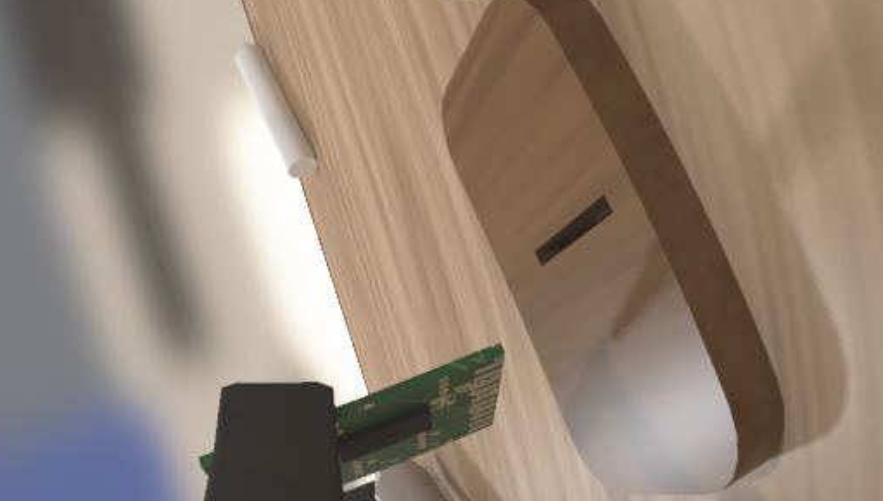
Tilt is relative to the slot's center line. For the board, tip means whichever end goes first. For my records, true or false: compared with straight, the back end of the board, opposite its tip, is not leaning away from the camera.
False

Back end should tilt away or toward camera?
toward

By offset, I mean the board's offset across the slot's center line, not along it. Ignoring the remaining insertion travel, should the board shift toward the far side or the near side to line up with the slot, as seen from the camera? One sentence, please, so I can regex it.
It should shift toward the near side.

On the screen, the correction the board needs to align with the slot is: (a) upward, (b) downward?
(a) upward
